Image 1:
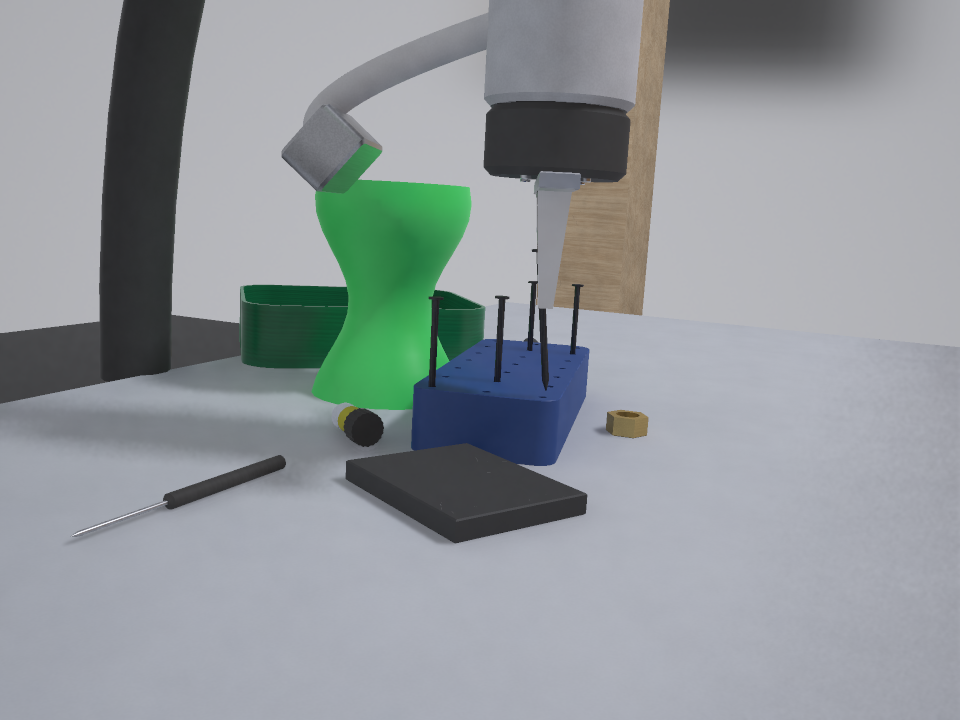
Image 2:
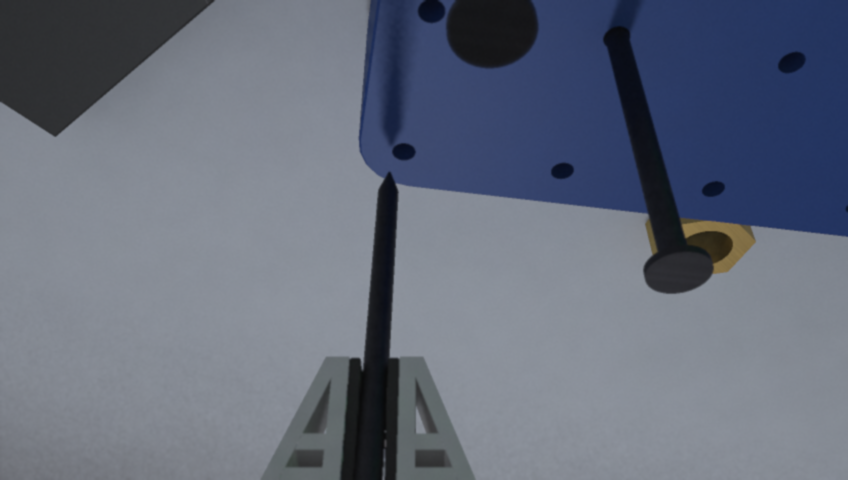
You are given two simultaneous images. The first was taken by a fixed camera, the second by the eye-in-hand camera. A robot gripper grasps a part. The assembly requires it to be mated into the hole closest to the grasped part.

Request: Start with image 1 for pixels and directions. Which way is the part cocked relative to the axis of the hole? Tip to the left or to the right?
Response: Right
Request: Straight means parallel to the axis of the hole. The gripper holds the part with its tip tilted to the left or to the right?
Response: The tip is tilted to the right.
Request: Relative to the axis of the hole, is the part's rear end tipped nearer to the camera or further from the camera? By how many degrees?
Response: 1° nearer
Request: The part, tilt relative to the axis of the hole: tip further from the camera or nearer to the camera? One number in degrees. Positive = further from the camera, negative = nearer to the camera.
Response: 1
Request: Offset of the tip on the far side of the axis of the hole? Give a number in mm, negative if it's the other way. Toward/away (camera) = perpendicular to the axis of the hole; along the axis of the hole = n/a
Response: -2.2
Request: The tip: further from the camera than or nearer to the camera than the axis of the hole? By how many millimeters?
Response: 2.2 mm nearer
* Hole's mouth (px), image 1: [542, 397]
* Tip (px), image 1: [545, 390]
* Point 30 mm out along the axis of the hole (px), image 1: [547, 332]
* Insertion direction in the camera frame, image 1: [-0.05, 0.98, 0.17]
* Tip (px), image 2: [389, 172]
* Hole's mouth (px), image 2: [403, 151]
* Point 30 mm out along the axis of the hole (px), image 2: [400, 303]
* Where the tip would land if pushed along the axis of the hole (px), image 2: [390, 157]
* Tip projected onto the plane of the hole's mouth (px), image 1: [545, 398]
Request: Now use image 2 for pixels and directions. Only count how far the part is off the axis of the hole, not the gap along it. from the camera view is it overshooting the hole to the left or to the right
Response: to the left
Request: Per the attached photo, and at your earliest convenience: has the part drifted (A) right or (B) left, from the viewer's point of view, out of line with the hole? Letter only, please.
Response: B
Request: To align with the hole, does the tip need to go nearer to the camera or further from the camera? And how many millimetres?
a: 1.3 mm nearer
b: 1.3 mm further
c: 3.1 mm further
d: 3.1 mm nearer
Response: a
